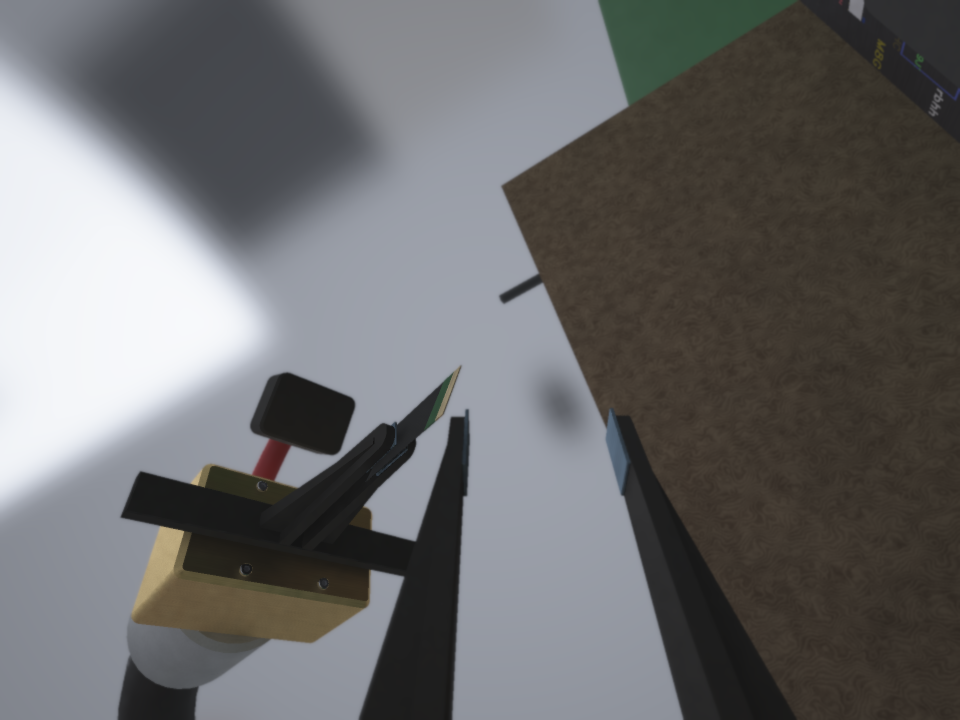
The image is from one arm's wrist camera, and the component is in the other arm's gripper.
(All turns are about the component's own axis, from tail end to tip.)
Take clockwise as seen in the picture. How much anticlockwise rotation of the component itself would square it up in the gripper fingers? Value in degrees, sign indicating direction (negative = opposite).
21
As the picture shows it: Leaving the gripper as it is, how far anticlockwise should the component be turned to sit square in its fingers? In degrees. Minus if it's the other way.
21
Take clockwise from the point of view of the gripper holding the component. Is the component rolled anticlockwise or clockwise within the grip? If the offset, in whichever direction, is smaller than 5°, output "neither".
Anticlockwise
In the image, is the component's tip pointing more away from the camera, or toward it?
Toward
